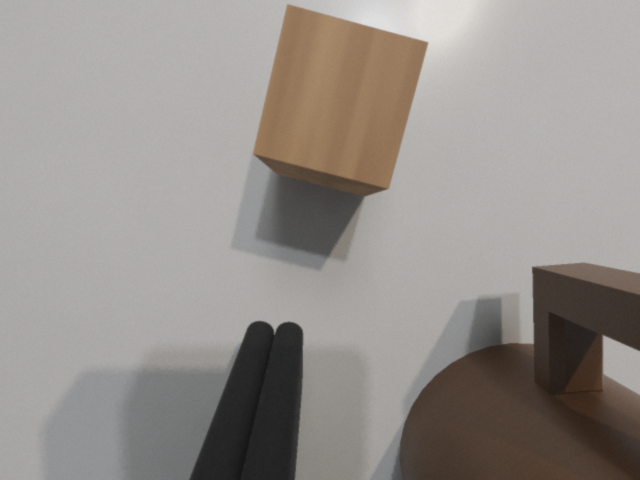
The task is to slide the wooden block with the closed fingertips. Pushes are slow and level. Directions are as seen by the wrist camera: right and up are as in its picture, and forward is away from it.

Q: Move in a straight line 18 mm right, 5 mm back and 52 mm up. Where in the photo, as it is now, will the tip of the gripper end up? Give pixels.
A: (348, 143)

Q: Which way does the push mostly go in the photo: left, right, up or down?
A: up

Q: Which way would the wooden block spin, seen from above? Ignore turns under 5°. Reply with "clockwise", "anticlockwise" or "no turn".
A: anticlockwise

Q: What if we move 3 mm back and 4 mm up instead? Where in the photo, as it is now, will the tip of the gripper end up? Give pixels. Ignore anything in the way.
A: (274, 340)

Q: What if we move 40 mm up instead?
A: (276, 195)
